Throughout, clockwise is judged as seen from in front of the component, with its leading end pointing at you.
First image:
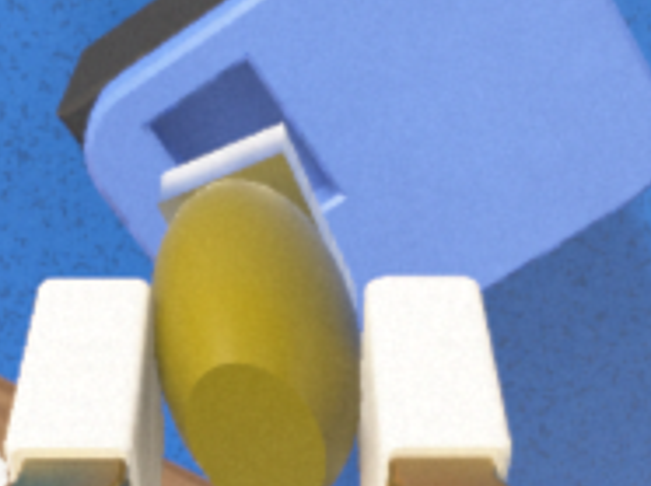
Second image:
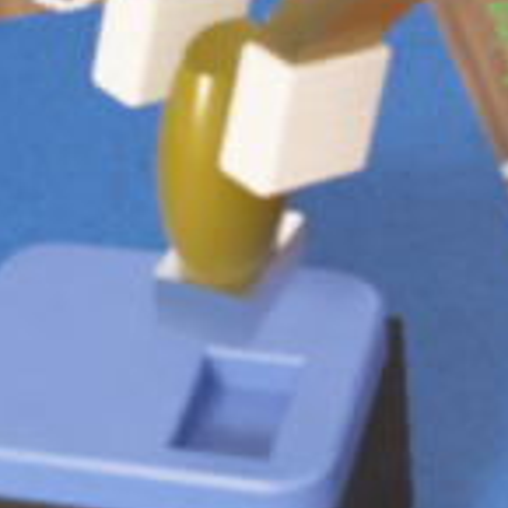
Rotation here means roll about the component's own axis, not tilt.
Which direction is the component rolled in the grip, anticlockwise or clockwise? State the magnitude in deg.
23.3 deg clockwise
